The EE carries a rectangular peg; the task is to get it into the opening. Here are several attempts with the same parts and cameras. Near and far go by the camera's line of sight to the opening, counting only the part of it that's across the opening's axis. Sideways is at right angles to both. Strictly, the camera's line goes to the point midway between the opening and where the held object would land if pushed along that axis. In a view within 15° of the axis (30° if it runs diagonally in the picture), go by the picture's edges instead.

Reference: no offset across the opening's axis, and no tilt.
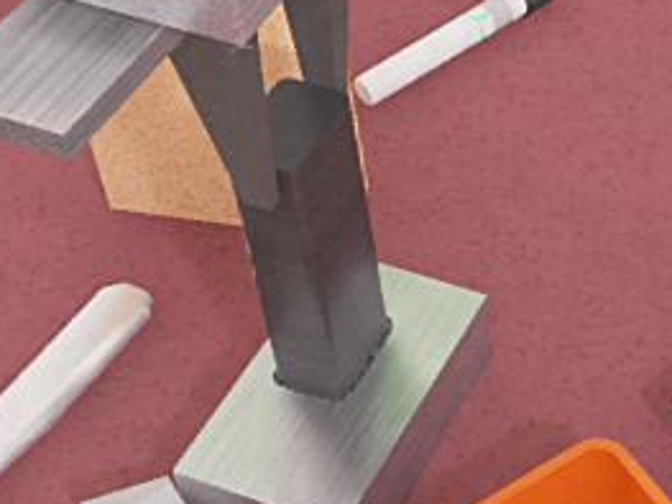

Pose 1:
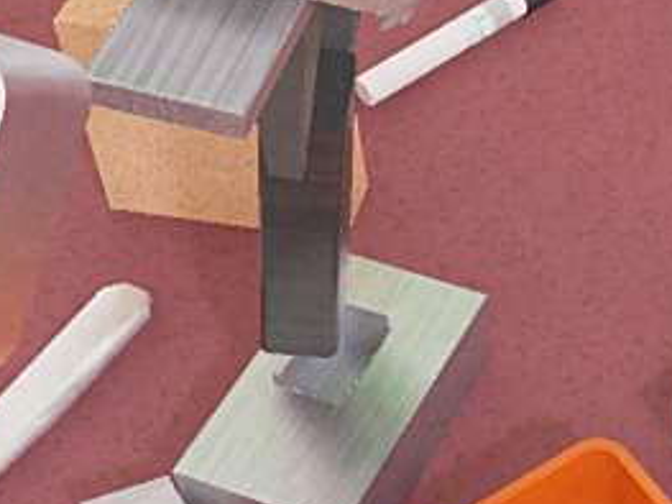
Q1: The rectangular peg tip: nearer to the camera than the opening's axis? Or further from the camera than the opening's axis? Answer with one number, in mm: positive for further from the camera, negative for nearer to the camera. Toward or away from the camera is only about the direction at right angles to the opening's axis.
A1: 5.1
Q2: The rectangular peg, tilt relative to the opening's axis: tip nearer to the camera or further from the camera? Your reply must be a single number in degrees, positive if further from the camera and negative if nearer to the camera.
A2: 4
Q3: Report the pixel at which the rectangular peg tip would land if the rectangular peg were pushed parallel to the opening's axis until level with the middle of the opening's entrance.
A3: (310, 337)

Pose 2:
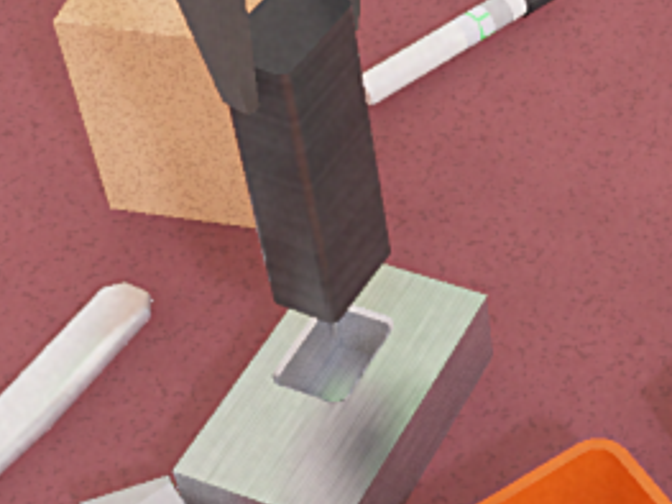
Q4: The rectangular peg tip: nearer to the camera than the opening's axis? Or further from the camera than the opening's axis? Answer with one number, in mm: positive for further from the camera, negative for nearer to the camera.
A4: -2.4
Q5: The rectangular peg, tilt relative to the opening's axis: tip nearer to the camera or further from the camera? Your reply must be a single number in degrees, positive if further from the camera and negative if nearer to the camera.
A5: 1
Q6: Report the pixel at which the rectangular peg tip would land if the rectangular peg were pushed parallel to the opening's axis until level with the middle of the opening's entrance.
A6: (348, 355)

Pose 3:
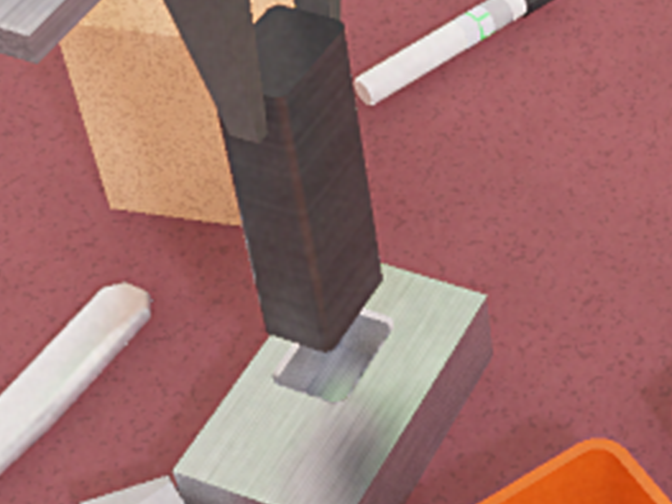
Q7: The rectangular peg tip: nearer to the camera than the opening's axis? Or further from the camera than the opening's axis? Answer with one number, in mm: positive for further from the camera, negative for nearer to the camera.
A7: -8.5
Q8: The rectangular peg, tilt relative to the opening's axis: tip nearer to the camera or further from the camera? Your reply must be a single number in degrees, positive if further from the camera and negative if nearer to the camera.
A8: -1
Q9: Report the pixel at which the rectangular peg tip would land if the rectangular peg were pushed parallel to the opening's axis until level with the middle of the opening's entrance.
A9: (340, 380)

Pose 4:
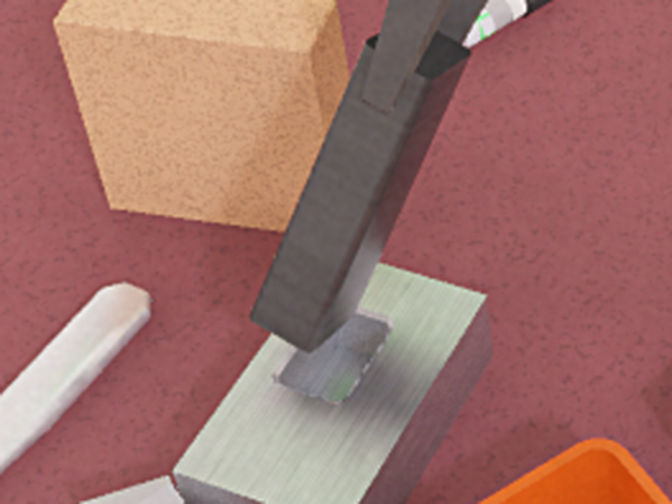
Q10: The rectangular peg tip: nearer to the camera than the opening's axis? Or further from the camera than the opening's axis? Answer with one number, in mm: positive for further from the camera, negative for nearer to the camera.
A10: 4.3
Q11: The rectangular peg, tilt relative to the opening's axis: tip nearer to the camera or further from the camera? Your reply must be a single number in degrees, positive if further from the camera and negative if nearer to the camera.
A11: -10
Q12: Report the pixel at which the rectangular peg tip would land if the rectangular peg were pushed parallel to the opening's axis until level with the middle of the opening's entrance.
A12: (308, 340)

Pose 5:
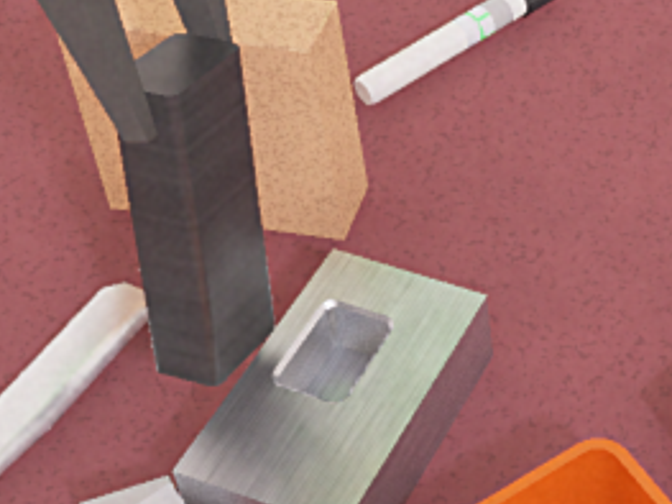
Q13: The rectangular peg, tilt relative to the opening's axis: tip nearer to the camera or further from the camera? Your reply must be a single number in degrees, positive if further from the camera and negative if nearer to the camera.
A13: -13
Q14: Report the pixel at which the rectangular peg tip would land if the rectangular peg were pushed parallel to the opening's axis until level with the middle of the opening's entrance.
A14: (223, 370)
